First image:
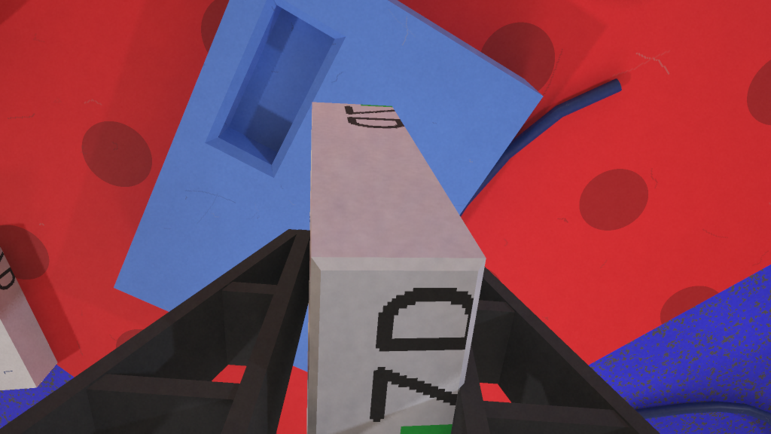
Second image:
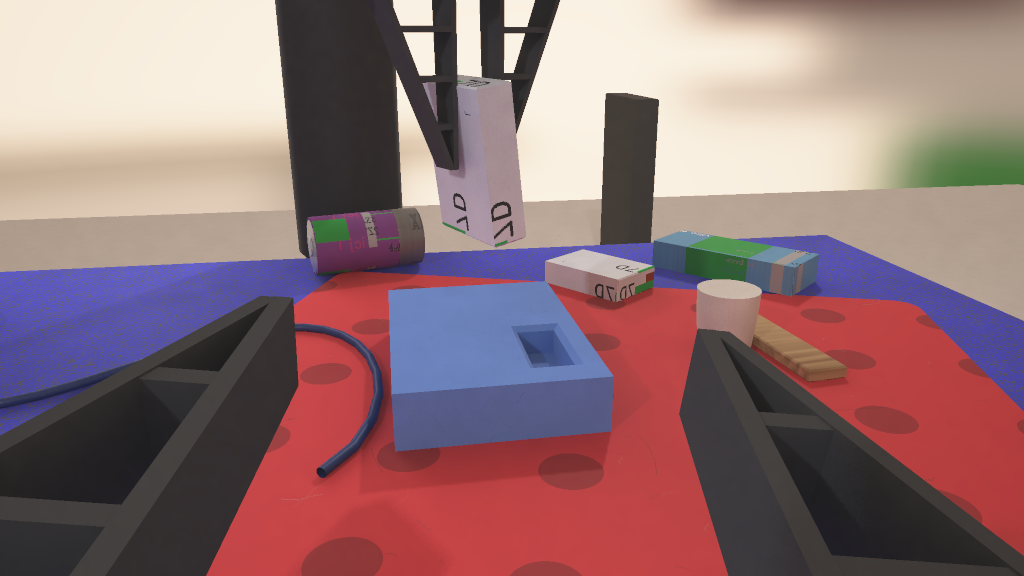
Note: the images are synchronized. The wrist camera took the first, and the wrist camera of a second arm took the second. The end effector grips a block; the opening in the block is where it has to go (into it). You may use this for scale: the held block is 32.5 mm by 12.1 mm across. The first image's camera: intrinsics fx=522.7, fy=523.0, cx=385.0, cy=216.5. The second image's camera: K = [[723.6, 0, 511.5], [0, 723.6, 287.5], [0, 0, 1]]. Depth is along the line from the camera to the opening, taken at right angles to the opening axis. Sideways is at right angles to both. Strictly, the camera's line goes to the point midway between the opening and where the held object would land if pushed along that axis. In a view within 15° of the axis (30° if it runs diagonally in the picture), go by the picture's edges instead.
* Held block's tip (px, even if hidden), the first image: x=347, y=201
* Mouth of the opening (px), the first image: x=272, y=92
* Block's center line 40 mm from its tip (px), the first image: x=372, y=364
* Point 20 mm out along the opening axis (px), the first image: x=250, y=114
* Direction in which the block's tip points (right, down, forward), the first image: [-0.13, -0.41, 0.90]
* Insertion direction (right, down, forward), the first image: [0.02, -0.44, 0.90]
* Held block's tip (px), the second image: x=483, y=231
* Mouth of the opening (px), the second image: x=544, y=344
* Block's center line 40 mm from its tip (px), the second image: x=468, y=110
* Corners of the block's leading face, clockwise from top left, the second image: x=445, y=225, x=471, y=217, x=523, y=238, x=495, y=247
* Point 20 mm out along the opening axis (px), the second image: x=545, y=291
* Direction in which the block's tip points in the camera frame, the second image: [0.10, 0.90, 0.42]
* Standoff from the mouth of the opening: 43.4 mm
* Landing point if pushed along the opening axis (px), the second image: x=485, y=351
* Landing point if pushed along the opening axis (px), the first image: x=362, y=127
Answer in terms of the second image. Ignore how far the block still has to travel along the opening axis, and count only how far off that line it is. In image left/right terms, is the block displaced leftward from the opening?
Yes
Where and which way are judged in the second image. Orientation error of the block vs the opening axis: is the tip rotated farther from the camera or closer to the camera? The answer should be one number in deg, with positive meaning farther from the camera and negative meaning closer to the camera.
6
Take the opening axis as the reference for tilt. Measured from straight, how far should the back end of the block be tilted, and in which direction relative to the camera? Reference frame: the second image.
6°, away from the camera
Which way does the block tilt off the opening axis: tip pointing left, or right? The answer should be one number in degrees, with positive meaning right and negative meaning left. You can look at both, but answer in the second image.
5
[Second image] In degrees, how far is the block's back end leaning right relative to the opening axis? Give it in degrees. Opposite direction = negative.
-5
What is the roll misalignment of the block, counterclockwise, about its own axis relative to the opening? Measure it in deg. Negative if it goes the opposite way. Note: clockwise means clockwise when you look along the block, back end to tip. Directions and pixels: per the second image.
25
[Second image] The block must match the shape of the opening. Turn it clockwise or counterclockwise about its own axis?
Clockwise
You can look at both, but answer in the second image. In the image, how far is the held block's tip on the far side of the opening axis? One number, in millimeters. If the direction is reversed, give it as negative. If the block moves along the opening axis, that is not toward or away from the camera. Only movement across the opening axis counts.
-6.9
